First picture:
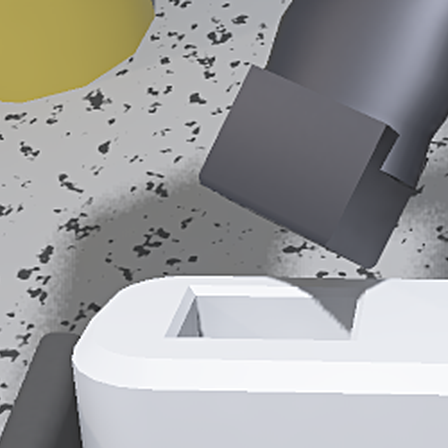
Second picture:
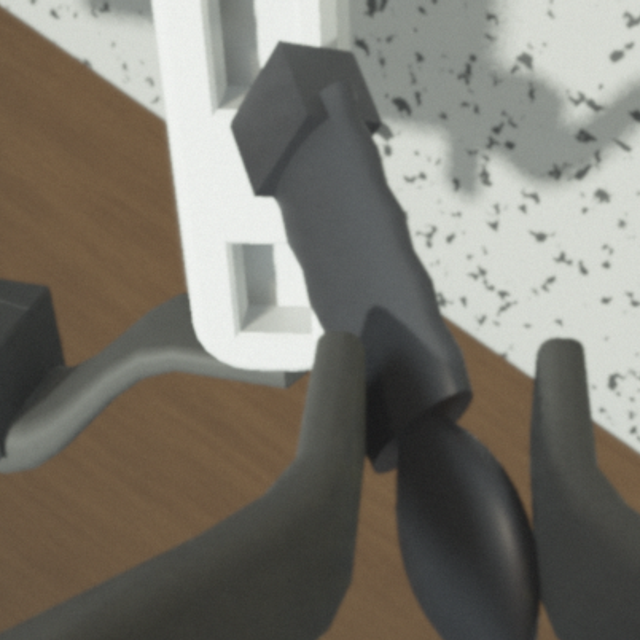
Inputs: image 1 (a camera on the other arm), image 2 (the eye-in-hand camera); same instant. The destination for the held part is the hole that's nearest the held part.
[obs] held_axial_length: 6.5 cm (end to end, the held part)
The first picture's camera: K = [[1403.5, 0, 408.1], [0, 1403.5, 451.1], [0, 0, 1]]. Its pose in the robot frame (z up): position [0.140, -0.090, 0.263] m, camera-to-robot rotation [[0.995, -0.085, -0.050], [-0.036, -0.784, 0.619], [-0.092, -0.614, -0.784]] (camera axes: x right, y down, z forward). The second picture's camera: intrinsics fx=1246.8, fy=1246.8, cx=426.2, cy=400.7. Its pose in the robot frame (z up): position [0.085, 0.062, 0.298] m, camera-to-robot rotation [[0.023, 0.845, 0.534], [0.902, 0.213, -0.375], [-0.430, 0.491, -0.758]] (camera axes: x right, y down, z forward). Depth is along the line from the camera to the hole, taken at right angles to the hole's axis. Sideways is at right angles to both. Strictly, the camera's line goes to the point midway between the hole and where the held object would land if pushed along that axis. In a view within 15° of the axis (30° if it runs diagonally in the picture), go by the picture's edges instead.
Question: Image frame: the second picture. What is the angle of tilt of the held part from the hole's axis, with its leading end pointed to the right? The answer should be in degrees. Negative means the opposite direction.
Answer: -30
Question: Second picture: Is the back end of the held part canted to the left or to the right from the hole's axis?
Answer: Right
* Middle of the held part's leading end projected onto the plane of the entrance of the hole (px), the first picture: (288, 290)
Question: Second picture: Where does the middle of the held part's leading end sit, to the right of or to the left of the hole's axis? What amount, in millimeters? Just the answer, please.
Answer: 4.5 mm right
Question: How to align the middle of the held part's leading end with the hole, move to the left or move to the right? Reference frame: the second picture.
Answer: Left
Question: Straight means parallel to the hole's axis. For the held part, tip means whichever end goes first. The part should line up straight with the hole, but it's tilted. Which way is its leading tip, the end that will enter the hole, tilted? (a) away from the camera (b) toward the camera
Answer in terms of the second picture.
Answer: b
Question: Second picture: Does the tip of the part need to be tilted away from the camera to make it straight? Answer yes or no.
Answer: yes
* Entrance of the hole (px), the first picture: (269, 311)
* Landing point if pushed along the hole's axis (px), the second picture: (294, 65)
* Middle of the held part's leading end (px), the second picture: (288, 86)
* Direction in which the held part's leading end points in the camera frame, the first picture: [-0.45, 0.89, 0.08]
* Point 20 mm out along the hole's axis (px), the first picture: (256, 50)
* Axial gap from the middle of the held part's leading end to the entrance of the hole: 5.3 mm
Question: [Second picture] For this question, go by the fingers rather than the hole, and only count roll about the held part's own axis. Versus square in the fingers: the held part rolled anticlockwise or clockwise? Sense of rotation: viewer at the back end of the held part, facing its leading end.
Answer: Clockwise
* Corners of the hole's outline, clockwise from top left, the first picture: (195, 288), (358, 290), (349, 337), (173, 334)
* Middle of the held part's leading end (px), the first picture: (285, 227)
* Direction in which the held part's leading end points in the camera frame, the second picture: [-0.33, -0.86, 0.39]
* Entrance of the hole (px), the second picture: (253, 56)
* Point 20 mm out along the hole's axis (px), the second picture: (223, 139)
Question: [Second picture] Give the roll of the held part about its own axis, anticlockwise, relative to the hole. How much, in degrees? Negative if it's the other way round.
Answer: -27
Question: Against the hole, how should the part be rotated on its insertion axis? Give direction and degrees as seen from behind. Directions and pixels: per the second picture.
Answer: Anticlockwise 27°
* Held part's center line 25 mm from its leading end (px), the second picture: (363, 281)
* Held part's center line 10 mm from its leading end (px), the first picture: (341, 112)
